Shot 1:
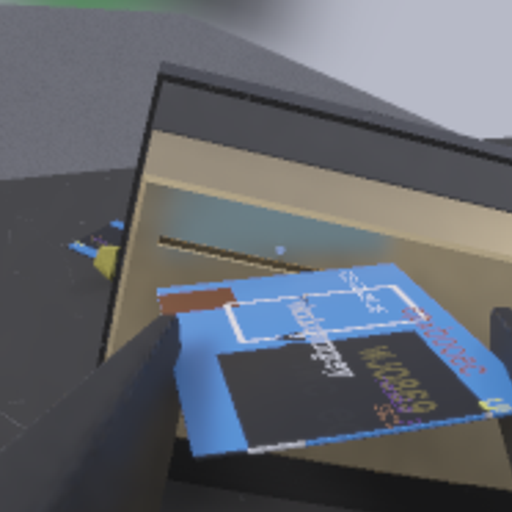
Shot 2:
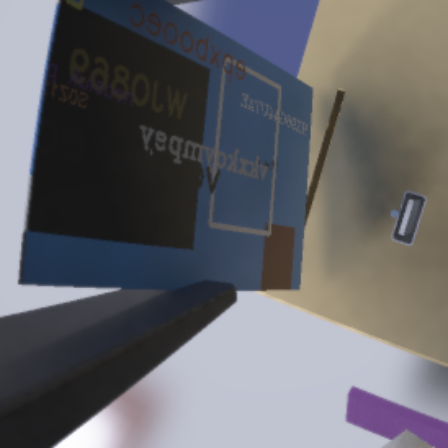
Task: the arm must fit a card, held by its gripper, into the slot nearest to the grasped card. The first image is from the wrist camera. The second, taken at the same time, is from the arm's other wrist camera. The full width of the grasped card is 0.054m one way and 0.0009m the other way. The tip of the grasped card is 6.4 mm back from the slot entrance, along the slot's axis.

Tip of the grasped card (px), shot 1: (276, 277)
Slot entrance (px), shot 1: (276, 265)
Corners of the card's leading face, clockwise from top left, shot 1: (162, 287), (387, 263), (387, 267), (163, 291)
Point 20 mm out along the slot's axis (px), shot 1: (281, 303)
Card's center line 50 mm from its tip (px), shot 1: (324, 352)
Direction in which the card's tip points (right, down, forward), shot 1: [-0.30, -0.24, 0.92]
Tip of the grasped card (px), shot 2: (306, 187)
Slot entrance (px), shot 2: (313, 187)
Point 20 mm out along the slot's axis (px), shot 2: (286, 185)
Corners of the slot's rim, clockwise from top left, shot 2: (338, 92), (344, 93), (288, 279), (282, 277)
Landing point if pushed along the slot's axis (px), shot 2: (313, 187)
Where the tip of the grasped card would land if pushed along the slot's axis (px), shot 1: (275, 266)
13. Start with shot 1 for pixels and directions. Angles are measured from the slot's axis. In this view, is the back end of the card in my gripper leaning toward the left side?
No
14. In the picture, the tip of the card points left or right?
left
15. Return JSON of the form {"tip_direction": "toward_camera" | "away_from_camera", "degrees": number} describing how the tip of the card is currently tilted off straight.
{"tip_direction": "away_from_camera", "degrees": 8}
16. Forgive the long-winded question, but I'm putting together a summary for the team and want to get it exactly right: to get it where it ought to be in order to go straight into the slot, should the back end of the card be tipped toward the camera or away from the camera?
Away
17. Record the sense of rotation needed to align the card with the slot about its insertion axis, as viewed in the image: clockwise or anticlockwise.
clockwise
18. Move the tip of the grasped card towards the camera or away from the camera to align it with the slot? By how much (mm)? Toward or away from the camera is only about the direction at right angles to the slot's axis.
Towards, 0.1 mm
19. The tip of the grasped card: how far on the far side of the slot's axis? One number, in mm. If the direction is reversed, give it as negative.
0.1
